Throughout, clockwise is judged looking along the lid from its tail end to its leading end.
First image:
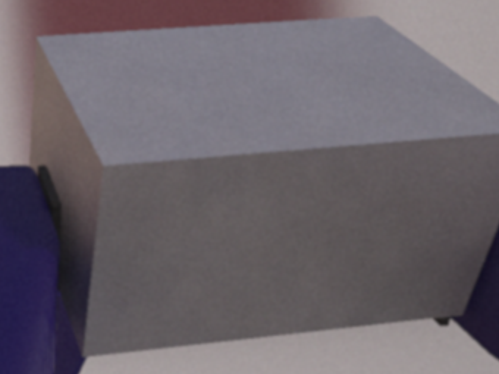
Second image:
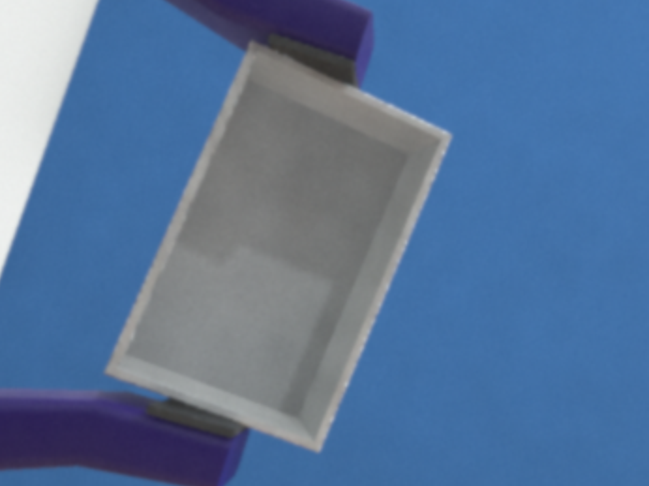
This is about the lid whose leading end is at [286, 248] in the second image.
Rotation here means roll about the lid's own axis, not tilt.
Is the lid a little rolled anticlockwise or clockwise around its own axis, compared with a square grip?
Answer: Anticlockwise
